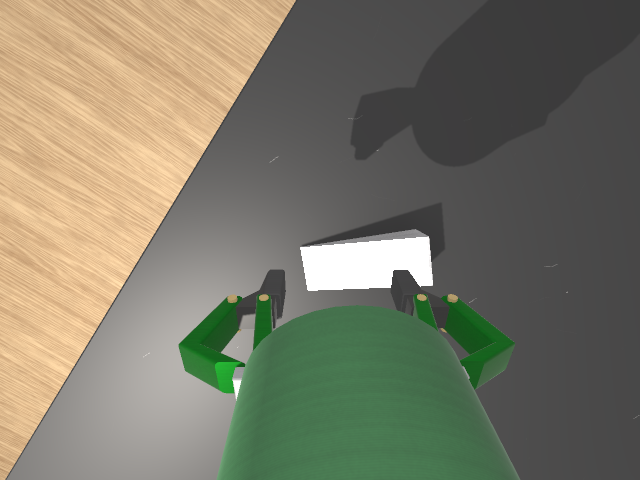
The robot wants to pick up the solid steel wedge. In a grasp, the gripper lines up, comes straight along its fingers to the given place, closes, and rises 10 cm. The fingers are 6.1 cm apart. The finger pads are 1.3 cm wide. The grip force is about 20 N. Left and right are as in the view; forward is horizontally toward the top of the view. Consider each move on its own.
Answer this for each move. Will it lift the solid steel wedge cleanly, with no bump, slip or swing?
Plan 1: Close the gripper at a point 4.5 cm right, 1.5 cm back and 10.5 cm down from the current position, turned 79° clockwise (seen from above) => Yes.
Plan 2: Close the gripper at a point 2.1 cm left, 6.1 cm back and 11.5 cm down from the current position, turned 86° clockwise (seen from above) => No.
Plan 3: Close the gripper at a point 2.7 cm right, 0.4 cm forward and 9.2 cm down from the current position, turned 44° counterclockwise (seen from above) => No.
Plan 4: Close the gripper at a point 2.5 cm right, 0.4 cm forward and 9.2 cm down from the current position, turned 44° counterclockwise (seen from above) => No.
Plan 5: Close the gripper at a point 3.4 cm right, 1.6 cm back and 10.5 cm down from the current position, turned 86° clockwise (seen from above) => Yes.
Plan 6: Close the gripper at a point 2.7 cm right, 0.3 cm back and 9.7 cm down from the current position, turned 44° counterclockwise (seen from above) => No.
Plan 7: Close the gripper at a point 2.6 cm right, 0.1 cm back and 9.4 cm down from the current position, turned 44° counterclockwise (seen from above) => No.
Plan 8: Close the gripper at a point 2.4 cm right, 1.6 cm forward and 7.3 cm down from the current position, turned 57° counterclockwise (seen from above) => No.
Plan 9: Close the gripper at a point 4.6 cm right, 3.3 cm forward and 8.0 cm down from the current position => No.
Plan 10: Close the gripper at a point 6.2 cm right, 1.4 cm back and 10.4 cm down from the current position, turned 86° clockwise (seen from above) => Yes.
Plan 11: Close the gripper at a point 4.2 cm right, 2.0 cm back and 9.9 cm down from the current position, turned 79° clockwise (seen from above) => Yes.
